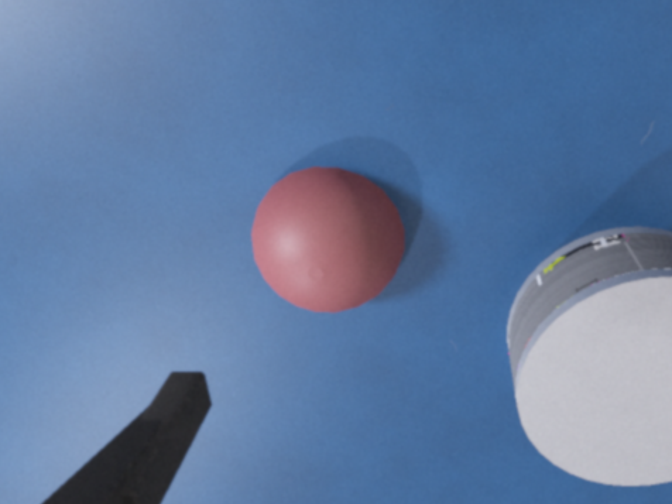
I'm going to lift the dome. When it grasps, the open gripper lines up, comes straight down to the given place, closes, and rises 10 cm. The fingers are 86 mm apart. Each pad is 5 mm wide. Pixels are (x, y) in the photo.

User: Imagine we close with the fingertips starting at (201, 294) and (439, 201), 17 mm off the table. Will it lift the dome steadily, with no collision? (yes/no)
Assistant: no
